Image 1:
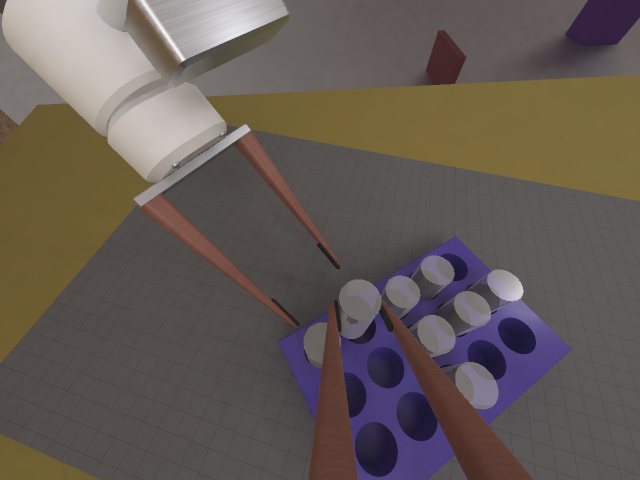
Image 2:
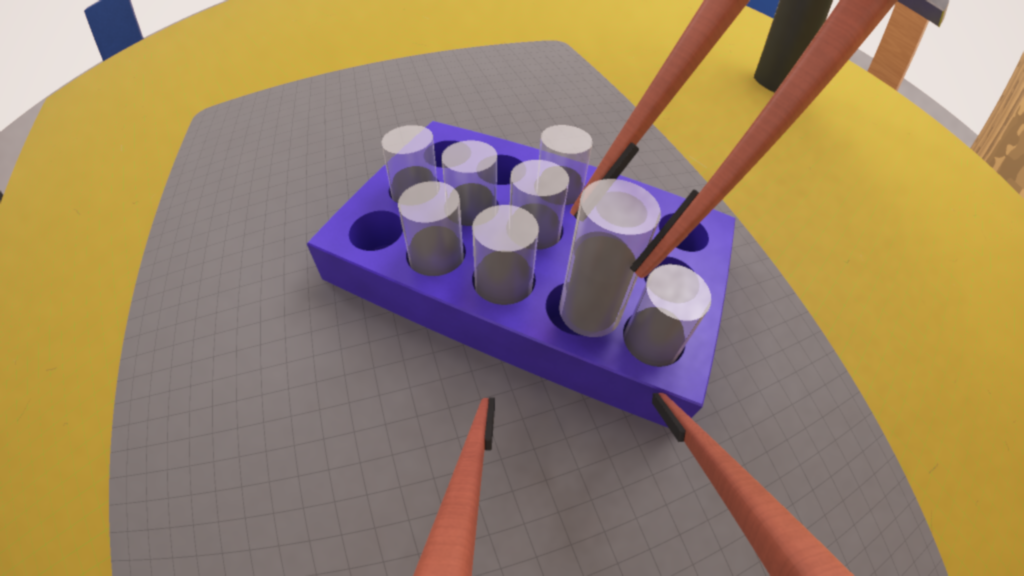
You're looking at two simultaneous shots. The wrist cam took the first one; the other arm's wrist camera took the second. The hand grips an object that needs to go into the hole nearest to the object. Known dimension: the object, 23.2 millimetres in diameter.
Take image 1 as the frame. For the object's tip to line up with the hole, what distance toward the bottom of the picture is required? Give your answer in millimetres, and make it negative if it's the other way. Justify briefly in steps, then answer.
Tip at [350, 322], hole at [358, 325]
Gap along the axis ≈ 5.9 mm
Pushed straight in, it lands at [349, 324]
Its miss has a component of 1.3 px toward the top of the picture
Scale that way ≈ 1.38 px/mm
Offset = 1.3 / 1.38 = 0.9 mm
Answer: +0.9

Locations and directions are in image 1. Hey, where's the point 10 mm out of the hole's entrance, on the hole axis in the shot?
[360, 322]

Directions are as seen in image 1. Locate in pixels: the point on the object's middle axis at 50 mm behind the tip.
[359, 300]

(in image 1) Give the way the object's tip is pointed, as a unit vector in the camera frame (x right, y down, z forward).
[0.00, 0.52, 0.85]

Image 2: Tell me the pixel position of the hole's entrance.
[578, 307]

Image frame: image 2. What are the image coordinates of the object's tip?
[590, 311]

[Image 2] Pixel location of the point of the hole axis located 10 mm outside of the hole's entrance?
[582, 291]

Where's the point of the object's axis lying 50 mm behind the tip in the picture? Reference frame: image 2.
[619, 211]

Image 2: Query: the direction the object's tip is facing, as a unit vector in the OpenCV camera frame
[-0.03, 0.60, 0.80]

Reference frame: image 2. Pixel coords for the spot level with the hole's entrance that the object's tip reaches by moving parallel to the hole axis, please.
[587, 320]
